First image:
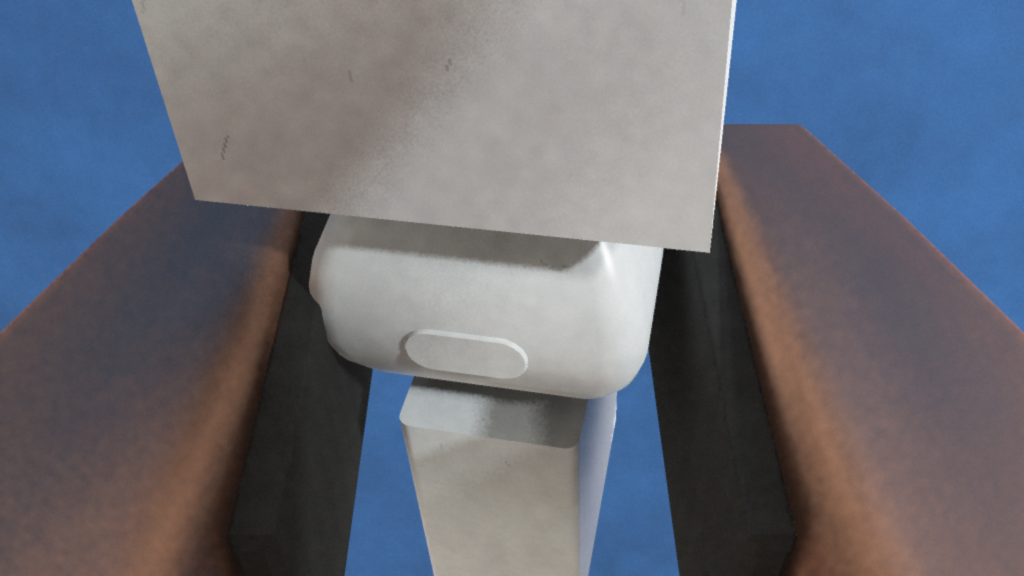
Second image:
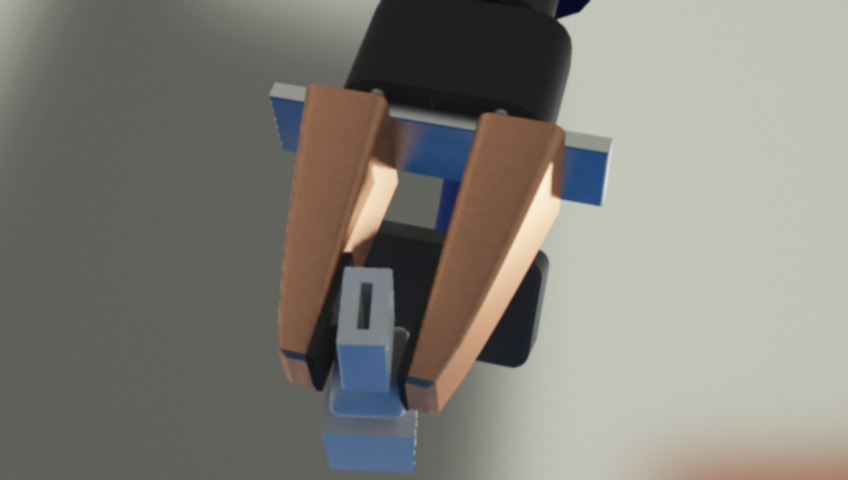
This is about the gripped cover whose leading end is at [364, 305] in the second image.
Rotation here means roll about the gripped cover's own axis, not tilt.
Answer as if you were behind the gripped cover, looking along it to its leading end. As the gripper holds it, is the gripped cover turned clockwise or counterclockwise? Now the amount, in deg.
clockwise, 12 deg
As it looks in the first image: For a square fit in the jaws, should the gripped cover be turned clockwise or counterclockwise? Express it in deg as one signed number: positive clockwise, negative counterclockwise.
-12
